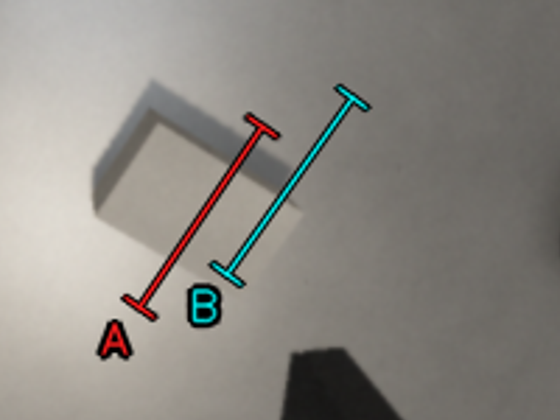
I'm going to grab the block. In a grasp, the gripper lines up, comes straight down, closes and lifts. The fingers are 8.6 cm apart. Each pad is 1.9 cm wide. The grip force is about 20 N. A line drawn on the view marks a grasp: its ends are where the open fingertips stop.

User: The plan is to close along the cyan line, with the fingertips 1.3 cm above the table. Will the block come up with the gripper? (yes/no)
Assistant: no
